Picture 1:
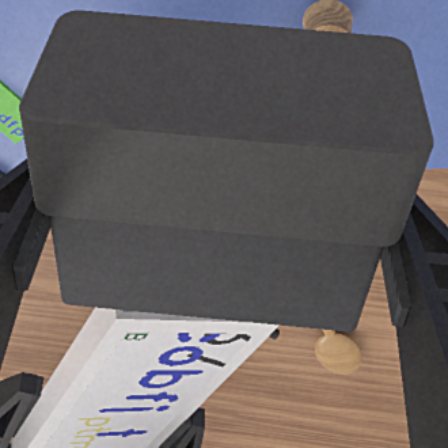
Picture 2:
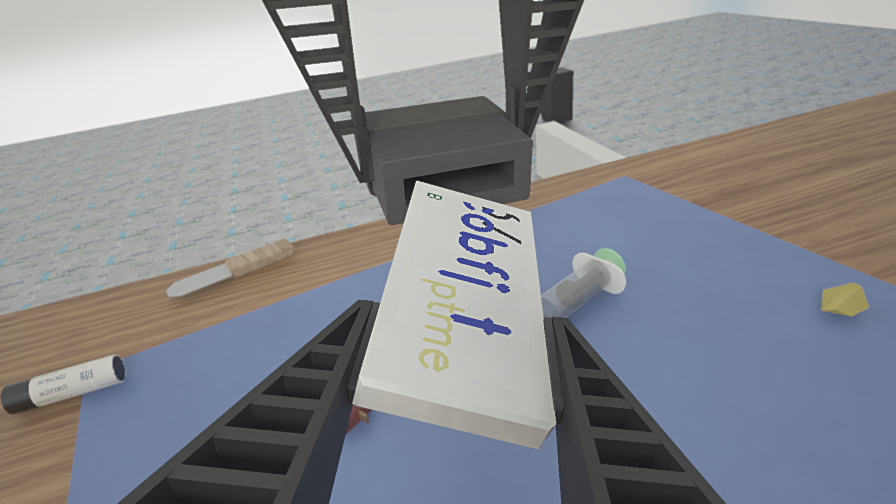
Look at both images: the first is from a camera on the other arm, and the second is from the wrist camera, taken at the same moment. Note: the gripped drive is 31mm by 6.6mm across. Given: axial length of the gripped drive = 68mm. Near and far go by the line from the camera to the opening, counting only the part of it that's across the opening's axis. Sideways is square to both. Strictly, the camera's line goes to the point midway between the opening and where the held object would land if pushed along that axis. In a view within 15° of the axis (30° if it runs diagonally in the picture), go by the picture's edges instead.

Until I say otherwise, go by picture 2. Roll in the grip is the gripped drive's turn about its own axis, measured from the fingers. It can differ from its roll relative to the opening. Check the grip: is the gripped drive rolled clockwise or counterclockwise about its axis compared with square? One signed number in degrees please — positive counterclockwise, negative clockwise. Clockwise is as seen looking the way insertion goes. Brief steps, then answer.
Across its tip, its midline runs from (417, 191) to (523, 220)
Square in the fingers, that would run from (415, 201) to (526, 210)
So it's rolled about 12° clockwise
Answer: -12
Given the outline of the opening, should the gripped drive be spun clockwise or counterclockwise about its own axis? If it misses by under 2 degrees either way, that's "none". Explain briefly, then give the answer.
Across its tip, its midline runs from (417, 191) to (523, 220)
Matched to the opening, that would run from (415, 205) to (526, 205)
So it's rolled about 17° clockwise
Answer: counterclockwise
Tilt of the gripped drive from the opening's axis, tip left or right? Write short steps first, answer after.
Tip at (470, 205)
50 mm back along its center line: (459, 336)
If it were straight, that would be at (560, 326)
The difference has a component of 84.7 px left
At about 5.39 px/mm, that's 84.7 / 5.39 = 15.7 mm
Its rear end leans asin(15.7 / 50) = 18° that way, so its tip points right
Answer: right
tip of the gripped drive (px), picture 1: (201, 300)
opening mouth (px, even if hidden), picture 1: (212, 265)
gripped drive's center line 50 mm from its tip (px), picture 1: (105, 419)
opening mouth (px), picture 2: (460, 182)
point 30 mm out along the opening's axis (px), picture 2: (501, 235)
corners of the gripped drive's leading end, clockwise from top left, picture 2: (419, 183), (526, 212), (520, 227), (415, 198)
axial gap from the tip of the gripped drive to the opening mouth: 11.7 mm
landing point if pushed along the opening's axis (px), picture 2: (456, 187)
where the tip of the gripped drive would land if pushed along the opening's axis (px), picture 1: (205, 258)
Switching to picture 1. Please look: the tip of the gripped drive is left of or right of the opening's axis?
left
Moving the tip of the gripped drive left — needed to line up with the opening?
no
